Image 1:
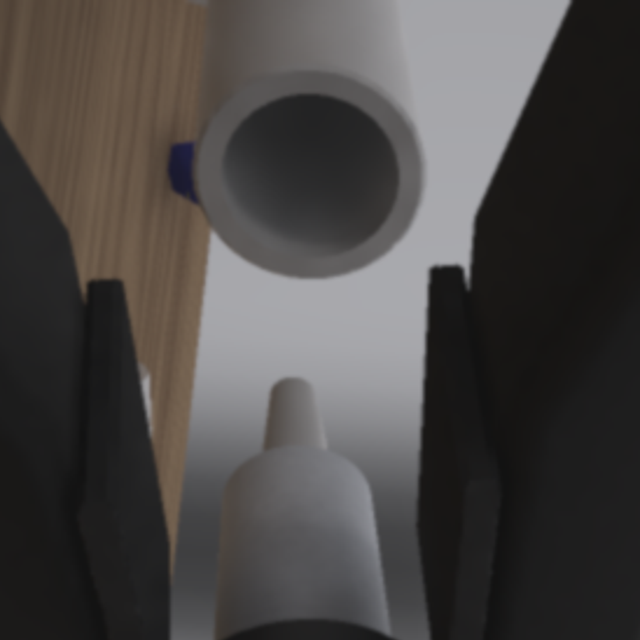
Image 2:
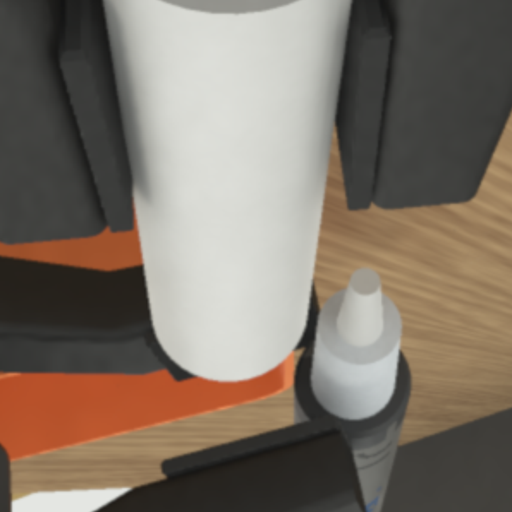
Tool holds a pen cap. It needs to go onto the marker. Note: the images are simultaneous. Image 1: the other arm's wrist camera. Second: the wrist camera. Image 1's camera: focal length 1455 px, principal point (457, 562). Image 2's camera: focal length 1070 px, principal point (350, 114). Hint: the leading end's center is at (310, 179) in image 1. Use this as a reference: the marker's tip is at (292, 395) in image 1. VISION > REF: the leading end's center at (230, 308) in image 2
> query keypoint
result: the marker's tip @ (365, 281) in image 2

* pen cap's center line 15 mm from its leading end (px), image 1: (306, 78)
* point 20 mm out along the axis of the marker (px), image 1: (286, 234)
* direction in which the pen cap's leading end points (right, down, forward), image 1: [0.09, 0.66, -0.74]
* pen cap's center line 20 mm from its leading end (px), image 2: (229, 203)
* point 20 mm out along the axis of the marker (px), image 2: (378, 178)
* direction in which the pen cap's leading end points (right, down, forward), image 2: [-0.09, 0.56, 0.82]
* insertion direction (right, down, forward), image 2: [-0.04, 0.57, 0.82]
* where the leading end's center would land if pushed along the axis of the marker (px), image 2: (232, 324)
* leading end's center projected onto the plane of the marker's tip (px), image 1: (313, 211)

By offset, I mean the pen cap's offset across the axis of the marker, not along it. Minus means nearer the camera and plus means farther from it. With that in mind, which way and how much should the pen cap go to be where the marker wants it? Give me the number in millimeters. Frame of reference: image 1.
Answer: +13.7 mm

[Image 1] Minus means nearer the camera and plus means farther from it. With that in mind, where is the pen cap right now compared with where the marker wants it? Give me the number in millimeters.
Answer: -13.7 mm

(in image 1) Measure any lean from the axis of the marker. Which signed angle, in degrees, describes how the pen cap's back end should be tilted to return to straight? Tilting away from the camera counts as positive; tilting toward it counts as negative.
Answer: -3°

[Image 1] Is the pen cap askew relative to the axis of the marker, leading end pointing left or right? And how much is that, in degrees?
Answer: 1 deg left

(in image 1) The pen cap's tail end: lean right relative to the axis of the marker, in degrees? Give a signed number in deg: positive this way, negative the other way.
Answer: 1

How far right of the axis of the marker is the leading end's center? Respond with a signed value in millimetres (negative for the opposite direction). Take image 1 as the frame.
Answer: 1.9

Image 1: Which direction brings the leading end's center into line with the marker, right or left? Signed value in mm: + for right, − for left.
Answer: -1.9

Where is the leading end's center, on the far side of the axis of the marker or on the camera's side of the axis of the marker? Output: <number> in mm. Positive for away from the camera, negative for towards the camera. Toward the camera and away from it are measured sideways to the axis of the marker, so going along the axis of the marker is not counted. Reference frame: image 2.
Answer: -4.7
